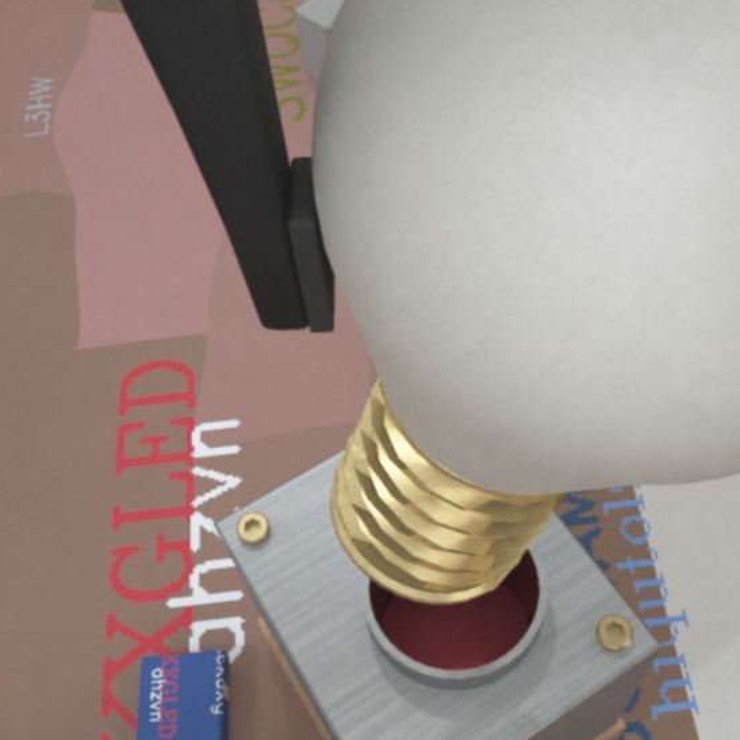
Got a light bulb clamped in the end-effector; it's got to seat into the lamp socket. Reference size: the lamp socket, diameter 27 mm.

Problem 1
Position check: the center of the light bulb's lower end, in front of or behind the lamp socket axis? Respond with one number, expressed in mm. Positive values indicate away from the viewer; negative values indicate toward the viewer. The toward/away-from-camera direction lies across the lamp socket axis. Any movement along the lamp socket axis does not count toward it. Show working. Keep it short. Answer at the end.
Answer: Bottom at (422, 518), lamp socket at (453, 585)
Gap along the axis ≈ 31.3 mm
Pushed straight in, it lands at (429, 600)
Its miss has a component of 14.8 px toward the viewer
Scale that way ≈ 6.1 px/mm
Offset = 14.8 / 6.1 = 2.4 mm
Answer: -2.4
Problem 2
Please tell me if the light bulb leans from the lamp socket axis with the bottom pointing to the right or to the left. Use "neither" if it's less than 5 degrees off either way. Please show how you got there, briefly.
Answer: Bottom at (422, 518)
50 mm back along its center line: (595, 231)
If it were straight, that would be at (403, 272)
The difference has a component of 199.4 px to the right
At about 11.47 px/mm, that's 199.4 / 11.47 = 17.4 mm
Its top leans asin(17.4 / 50) = 20° that way, so its bottom points to the left
Answer: left
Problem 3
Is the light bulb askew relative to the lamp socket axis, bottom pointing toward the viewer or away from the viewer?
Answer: toward
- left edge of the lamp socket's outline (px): (368, 588)
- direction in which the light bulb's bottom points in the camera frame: [-0.29, 0.61, 0.74]
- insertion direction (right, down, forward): [0.06, 0.52, 0.85]
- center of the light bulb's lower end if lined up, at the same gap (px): (452, 499)
